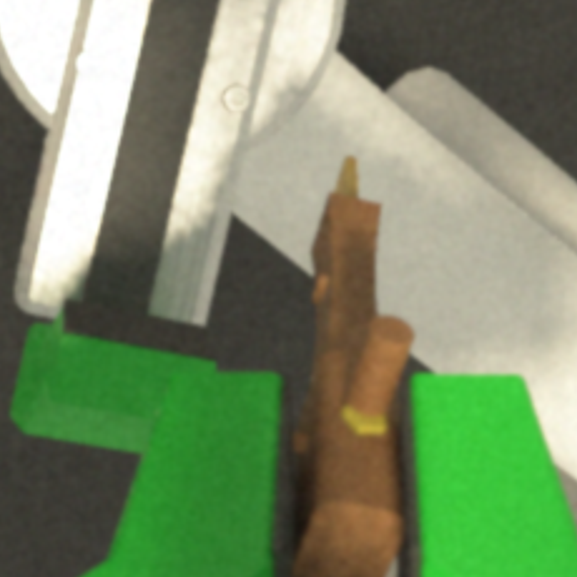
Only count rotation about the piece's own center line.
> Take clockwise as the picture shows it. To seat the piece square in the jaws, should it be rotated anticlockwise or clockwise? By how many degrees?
Anticlockwise, 15°
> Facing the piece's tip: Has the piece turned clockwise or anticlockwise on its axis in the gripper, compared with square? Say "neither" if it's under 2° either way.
Anticlockwise
